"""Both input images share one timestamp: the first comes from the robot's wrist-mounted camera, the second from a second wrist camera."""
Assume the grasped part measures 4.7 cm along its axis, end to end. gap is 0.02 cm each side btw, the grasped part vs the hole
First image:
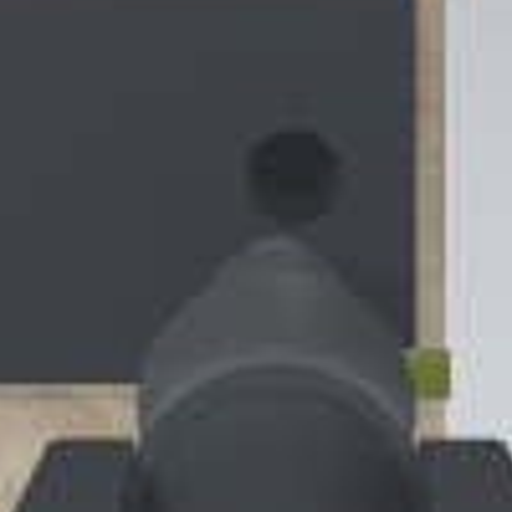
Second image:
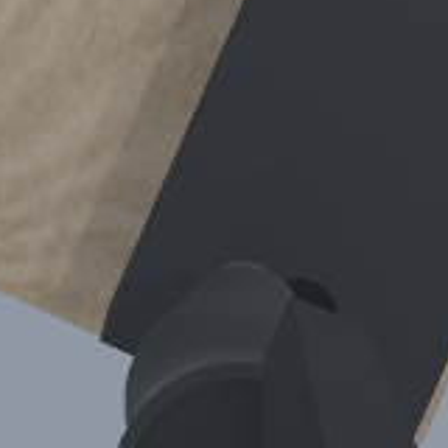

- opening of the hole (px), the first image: (293, 177)
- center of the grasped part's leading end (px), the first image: (276, 283)
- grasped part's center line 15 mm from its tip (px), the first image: (276, 380)
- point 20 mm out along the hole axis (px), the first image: (296, 296)
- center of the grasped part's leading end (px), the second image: (242, 298)
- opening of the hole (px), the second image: (298, 318)
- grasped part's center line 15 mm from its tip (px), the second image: (241, 378)
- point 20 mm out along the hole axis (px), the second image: (301, 426)
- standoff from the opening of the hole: 4.5 mm
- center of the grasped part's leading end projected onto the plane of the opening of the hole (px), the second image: (243, 278)
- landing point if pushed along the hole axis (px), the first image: (276, 256)

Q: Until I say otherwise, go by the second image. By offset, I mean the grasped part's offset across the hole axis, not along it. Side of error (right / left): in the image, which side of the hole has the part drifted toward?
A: Left

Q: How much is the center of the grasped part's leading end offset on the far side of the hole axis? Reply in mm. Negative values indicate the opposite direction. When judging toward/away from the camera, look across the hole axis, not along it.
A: -3.3

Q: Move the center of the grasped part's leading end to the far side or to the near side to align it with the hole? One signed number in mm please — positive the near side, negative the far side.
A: -3.3
